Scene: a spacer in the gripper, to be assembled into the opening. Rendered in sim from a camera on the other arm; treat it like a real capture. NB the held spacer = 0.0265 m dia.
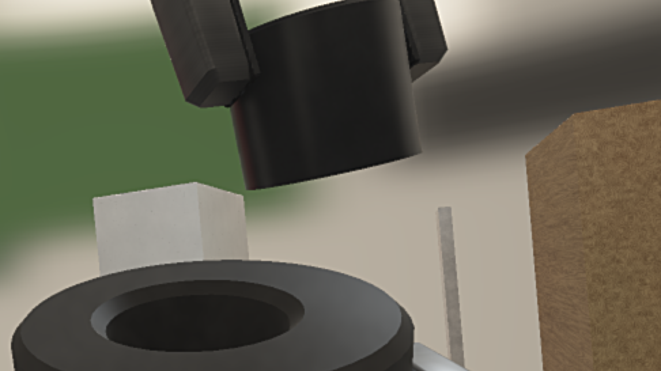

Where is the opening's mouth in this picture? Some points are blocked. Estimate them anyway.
(195, 310)

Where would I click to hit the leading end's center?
(329, 171)

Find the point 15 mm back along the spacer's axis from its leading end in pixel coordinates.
(312, 74)

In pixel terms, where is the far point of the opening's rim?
(203, 283)

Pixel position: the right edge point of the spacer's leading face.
(419, 151)

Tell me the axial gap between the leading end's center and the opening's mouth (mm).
17.2

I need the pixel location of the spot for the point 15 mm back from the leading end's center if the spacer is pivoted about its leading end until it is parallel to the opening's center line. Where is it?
(330, 70)

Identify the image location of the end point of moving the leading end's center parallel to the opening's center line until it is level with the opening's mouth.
(329, 276)

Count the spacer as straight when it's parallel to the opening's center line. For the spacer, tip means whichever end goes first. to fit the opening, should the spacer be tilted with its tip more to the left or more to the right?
left

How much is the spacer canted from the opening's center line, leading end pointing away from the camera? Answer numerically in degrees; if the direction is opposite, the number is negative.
-5.7

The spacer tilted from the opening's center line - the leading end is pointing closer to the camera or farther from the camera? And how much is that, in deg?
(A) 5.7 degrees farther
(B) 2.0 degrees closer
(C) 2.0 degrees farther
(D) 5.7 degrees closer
D

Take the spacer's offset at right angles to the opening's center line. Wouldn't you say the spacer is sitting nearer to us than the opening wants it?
No

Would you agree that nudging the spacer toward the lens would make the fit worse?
No

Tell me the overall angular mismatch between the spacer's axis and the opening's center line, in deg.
11.0
